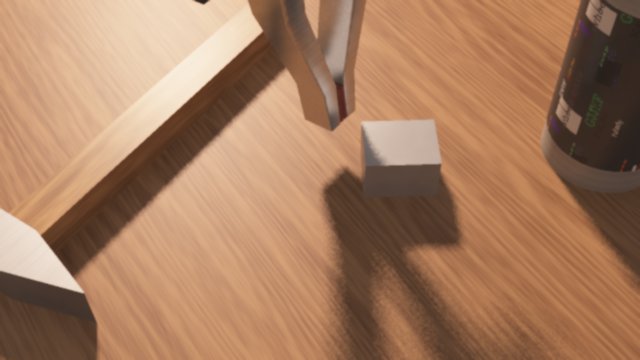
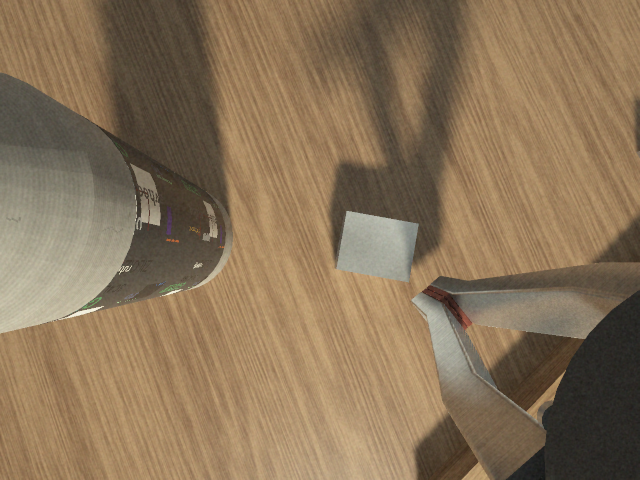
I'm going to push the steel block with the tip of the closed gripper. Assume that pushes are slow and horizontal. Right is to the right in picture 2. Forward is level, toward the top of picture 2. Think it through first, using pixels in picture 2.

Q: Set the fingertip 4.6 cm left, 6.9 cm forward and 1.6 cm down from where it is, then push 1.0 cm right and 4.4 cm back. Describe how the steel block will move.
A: Center of mass: (373, 247)
Path: (335, 164) to (355, 248)
Looking along the push, its line passes 0.8 cm right of the center of mass.
Pushing on the right turns it counterclockwise.
Answer: It slides, and turns counterclockwise by about 45° (seen from above).
